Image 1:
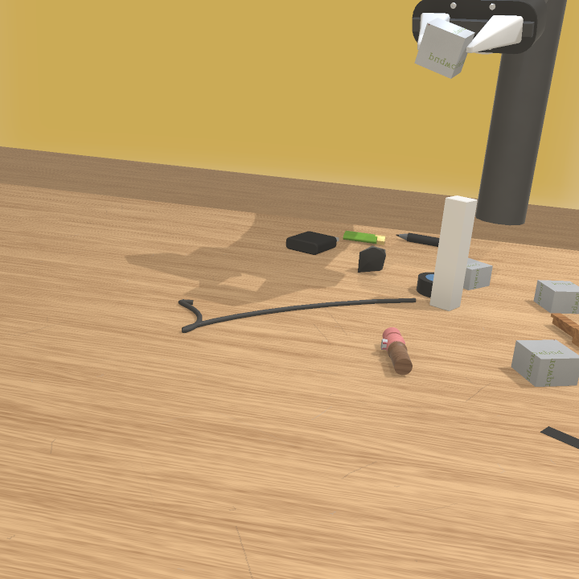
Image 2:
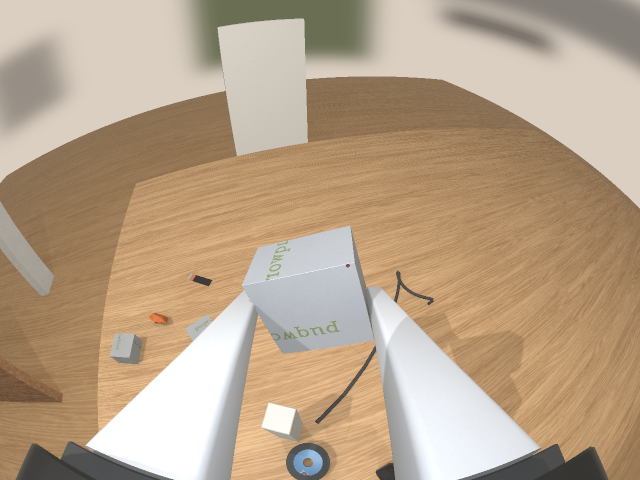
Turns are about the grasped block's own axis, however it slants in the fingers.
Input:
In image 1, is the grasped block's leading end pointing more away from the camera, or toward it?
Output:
toward
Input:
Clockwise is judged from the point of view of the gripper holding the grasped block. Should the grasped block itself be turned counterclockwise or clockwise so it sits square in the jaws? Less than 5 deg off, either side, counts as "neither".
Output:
clockwise
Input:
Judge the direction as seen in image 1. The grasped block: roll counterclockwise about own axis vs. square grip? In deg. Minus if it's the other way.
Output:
-17
